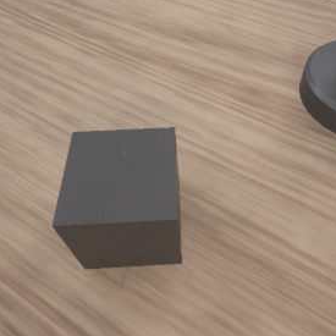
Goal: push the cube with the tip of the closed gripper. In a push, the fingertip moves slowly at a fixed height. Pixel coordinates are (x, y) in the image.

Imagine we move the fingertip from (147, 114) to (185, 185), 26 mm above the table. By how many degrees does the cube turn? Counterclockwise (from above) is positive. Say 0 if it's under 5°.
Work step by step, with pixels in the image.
In the image, it goes mostly down.
The center of mass is at (128, 199).
The push's line passes right of the center of mass.
Pushing down, right of the center of mass, turns it clockwise.
Answer: -42
